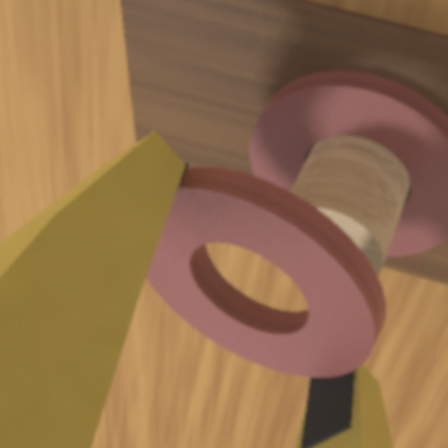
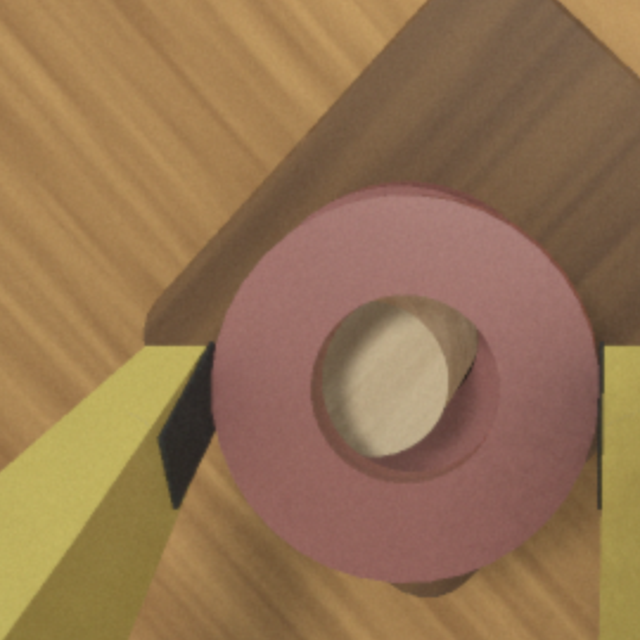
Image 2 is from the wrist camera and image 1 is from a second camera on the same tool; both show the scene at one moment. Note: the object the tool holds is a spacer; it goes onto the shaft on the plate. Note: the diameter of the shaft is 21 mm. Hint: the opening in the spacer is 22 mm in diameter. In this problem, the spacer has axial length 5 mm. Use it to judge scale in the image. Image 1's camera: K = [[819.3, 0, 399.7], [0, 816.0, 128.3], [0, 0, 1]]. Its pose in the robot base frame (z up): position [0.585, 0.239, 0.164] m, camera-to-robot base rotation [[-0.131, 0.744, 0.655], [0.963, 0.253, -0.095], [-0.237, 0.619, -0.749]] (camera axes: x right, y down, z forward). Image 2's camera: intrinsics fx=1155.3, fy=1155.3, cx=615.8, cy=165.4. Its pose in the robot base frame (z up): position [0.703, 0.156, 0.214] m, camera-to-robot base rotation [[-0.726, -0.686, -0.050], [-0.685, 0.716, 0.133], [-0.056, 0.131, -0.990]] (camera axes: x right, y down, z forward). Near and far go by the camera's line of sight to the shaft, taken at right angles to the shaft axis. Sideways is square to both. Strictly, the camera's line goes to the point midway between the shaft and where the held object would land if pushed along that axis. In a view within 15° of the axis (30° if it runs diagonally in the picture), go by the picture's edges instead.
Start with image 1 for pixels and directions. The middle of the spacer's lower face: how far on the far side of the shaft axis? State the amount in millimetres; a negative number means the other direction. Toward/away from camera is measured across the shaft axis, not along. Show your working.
Image 1: leading end at (263,267), shaft at (327,249)
Image 2: leading end at (413,380), shaft at (368,379)
Let g be the gap along the axis, d the offset away from image 1's camera, and s the offset to the right in image 1
s ≈ -8.8 mm
In image 1 it looks 6.7 mm out along the axis: 0.78 g + 0.63 d + 0.02 s = 6.7
In image 2 it looks 4.2 mm across the axis (right is positive): -0.96 d - 0.27 s = 4.2
Solving: g = 10.4 mm, d = -1.9 mm
Answer: -1.9

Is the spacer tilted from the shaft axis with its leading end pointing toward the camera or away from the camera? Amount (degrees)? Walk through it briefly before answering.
If it were straight, the spacer would be seen about 54° from end-on
It's seen about 59° from end-on
Its rear end leans 59 - 54 = 5° away from the camera, so its leading end points toward the camera
Answer: Toward, 5°

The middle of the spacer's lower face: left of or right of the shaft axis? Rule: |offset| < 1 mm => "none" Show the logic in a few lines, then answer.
Leading end at (263,267), shaft at (327,249)
Gap along the axis ≈ 10.5 mm
Pushed straight on, it lands at (284,223)
Its miss has a component of 49.1 px left
Scale that way ≈ 5.59 px/mm
Offset = 49.1 / 5.59 = 8.8 mm
Answer: Left

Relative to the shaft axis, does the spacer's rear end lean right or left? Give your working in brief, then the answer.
Leading end at (263,267)
10 mm back along its center line: (233,313)
If it were straight, that would be at (240,314)
The difference has a component of 7.4 px left
At about 6.28 px/mm, that's 7.4 / 6.28 = 1.2 mm
Its rear end leans asin(1.2 / 10) = 7° that way, so its leading end points right
Answer: Left
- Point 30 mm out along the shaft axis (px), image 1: (267,392)
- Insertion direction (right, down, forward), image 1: [0.24, -0.62, 0.75]
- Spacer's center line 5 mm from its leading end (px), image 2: (405,388)
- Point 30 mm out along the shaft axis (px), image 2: (291,468)
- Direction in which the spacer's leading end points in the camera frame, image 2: [0.00, 0.00, 1.00]
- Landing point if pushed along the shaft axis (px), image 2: (431,355)

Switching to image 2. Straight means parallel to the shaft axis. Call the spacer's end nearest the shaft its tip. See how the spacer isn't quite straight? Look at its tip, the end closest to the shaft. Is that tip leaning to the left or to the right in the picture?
Left

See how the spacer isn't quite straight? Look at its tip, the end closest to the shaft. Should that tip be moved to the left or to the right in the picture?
Right
